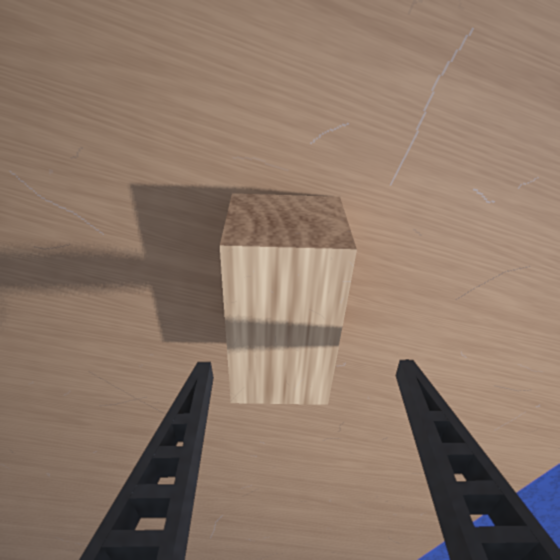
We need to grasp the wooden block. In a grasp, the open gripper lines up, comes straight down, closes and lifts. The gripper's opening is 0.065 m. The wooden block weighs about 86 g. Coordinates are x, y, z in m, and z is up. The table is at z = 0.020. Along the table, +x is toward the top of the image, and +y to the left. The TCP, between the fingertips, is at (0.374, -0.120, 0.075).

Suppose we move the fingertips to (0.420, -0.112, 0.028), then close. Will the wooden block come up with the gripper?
No.

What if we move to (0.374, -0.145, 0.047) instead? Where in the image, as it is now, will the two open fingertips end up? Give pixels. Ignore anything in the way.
(281, 315) and (439, 314)

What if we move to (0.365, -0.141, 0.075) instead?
(271, 385) and (449, 383)

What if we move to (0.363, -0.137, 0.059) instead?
(262, 356) and (424, 354)

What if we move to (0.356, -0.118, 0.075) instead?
(212, 400) and (383, 398)

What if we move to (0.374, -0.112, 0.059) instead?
(195, 338) and (364, 336)

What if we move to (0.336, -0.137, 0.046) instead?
(263, 374) and (400, 372)

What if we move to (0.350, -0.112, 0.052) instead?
(205, 366) and (353, 364)
